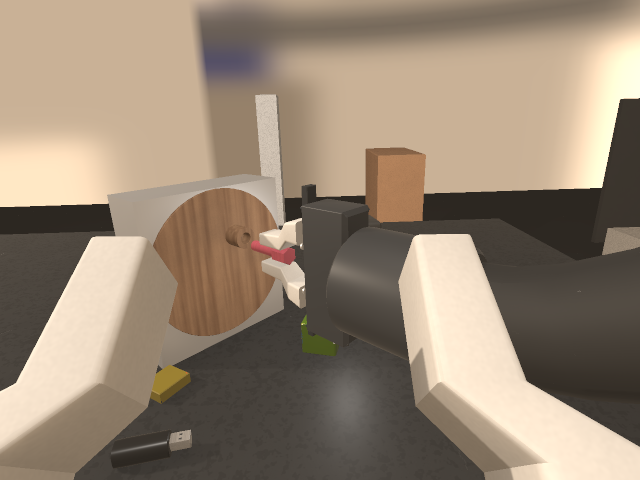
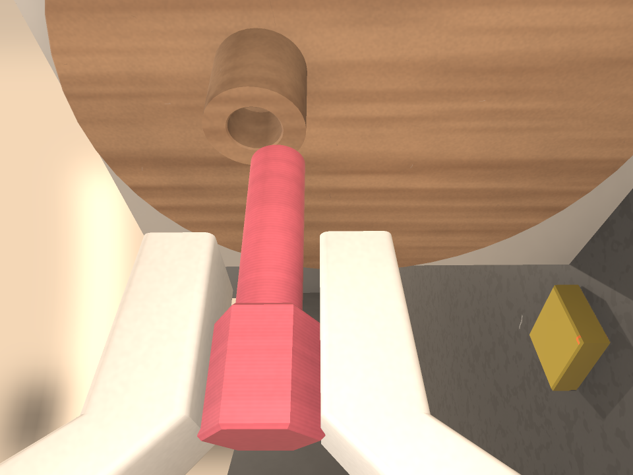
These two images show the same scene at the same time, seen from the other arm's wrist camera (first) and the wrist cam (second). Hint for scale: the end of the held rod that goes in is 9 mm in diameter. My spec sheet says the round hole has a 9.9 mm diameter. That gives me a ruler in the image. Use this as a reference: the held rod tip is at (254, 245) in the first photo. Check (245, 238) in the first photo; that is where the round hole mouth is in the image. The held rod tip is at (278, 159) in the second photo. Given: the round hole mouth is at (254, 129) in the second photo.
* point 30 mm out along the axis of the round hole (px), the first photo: (268, 245)
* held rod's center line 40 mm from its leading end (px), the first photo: (286, 255)
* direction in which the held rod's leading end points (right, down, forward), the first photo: [-0.74, -0.19, 0.65]
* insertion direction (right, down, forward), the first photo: [-0.74, -0.19, 0.65]
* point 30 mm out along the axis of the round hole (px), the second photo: (239, 272)
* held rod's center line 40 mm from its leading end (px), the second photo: (263, 405)
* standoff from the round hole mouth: 9.1 mm
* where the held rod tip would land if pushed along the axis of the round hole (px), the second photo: (280, 122)
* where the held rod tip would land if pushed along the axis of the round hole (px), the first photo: (247, 243)
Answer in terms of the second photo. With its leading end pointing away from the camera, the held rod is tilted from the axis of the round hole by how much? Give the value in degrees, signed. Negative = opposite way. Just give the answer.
0
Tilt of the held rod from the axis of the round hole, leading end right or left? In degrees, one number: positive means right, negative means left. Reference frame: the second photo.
0
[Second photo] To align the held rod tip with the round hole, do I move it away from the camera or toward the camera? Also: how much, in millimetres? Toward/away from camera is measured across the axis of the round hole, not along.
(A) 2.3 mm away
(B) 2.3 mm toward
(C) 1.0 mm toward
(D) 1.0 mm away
A
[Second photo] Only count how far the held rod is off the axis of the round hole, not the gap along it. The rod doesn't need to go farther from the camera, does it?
Yes, it does.
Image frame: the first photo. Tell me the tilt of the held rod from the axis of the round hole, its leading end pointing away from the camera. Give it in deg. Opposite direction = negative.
0
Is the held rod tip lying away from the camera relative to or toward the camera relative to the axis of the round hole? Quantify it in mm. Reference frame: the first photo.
away, 3.6 mm
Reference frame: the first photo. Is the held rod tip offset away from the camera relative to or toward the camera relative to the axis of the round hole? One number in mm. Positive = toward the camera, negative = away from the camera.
-3.6
